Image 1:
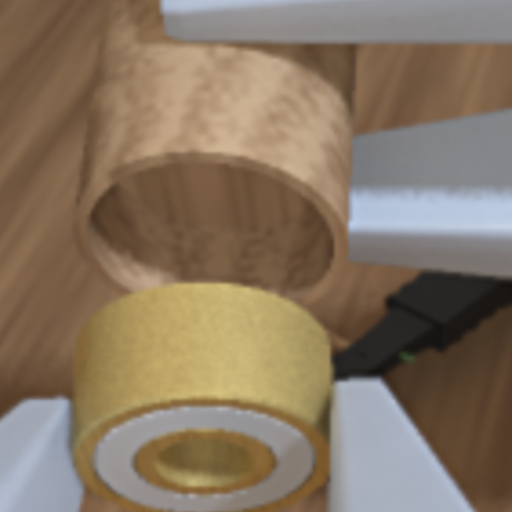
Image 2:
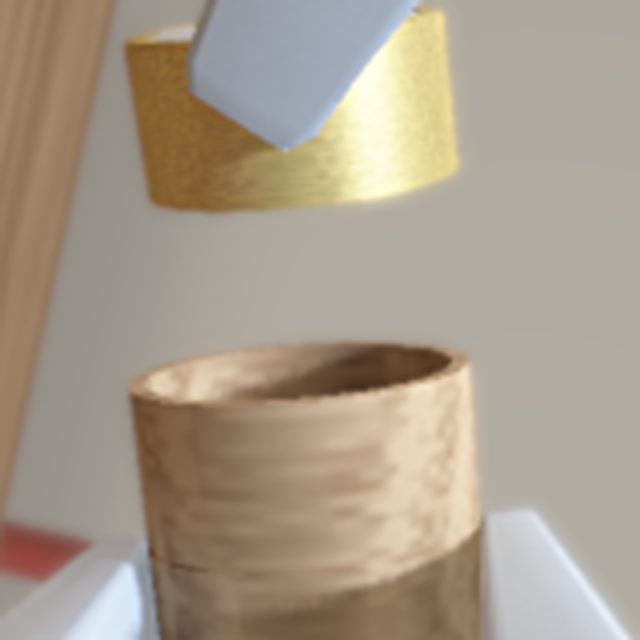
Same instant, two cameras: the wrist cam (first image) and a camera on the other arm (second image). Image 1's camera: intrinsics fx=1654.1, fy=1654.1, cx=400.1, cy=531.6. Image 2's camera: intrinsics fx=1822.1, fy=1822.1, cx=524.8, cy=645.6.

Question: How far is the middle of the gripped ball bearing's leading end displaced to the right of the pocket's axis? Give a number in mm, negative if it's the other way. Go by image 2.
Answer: 2
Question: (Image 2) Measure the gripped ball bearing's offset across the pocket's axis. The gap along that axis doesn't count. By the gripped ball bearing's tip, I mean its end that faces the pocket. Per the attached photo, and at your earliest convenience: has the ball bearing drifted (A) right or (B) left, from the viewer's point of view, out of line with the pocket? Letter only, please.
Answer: A
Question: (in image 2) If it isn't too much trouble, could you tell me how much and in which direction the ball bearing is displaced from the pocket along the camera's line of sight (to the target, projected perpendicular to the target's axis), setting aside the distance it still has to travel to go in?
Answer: 1 mm toward the camera
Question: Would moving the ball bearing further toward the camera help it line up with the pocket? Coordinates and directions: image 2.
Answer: No
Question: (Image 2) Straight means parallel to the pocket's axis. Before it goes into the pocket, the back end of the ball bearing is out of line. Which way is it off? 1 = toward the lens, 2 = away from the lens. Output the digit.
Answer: 1
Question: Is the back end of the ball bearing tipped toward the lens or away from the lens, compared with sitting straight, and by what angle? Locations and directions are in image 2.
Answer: Toward the lens, 4.4°
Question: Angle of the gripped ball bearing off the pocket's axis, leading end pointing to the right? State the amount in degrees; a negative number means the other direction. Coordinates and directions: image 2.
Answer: 2.3
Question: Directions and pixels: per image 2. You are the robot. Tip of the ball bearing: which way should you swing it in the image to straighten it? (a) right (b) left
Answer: b
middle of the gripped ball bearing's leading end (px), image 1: (203, 355)
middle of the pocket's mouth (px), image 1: (211, 243)
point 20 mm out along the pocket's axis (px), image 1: (194, 429)
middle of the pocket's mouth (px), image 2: (299, 370)
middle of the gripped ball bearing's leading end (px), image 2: (303, 181)
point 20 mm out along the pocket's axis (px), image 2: (272, 87)
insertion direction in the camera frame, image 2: [0.06, 0.94, 0.32]
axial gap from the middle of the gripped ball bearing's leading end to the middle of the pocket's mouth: 13 mm
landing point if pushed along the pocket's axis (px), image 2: (321, 370)
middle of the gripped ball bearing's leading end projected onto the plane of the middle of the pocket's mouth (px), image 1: (215, 232)
